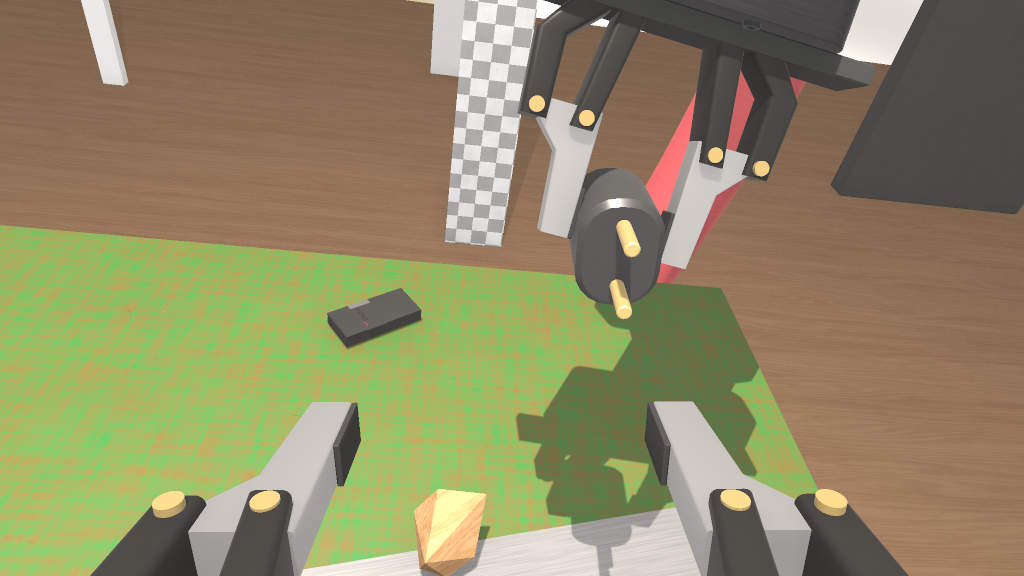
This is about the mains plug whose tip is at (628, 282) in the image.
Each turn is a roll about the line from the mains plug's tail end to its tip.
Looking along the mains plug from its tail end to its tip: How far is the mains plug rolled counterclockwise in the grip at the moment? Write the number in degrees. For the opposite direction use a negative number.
-14

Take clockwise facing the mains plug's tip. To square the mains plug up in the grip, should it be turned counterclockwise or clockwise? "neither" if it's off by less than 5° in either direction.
clockwise
